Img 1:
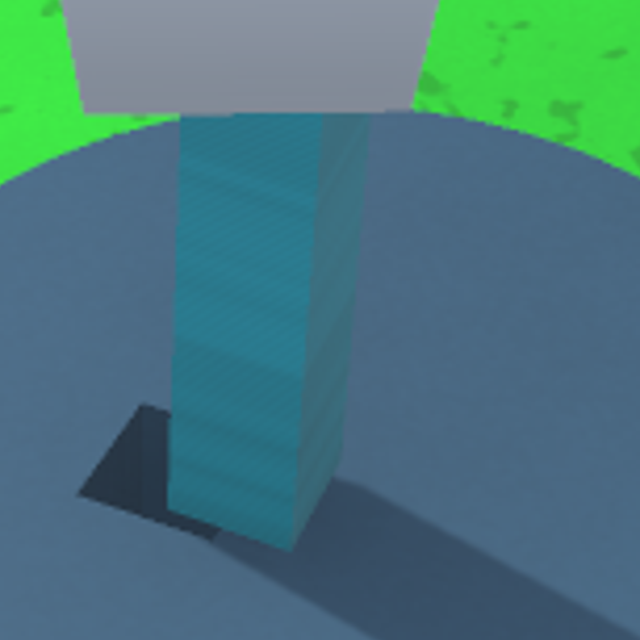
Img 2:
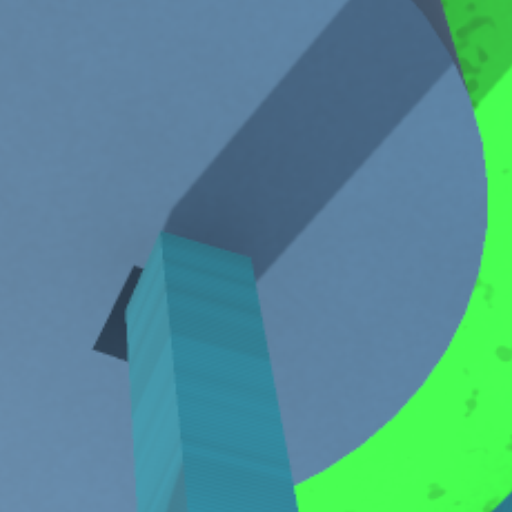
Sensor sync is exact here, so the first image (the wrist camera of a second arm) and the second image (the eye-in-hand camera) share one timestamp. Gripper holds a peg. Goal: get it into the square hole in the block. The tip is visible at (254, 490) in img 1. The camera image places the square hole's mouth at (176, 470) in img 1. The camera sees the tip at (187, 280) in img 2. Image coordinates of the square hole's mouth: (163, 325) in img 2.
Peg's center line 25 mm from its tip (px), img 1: (273, 168)
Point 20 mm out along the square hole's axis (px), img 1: (179, 198)
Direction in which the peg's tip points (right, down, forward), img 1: [-0.01, 0.65, 0.76]
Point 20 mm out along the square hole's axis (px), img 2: (154, 491)
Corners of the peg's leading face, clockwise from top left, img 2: (163, 235), (241, 258), (211, 325), (134, 303)
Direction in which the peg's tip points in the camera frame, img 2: [-0.14, -0.40, 0.91]
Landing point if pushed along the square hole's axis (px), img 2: (187, 277)
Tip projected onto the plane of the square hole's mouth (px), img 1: (254, 497)
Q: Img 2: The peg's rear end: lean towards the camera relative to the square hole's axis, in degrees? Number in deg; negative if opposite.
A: 1.2
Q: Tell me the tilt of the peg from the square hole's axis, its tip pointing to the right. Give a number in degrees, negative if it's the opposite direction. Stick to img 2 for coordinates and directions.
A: -4.5
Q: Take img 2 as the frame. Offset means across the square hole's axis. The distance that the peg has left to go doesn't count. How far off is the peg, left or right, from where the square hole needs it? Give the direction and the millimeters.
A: 2 mm right
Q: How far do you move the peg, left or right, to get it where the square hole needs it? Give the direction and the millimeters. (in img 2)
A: 2 mm left
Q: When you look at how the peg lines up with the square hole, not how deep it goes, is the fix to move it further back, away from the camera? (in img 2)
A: Yes
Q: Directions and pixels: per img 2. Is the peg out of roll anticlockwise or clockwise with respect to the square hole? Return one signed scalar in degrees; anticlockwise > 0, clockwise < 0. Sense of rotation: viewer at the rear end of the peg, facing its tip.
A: 1.9
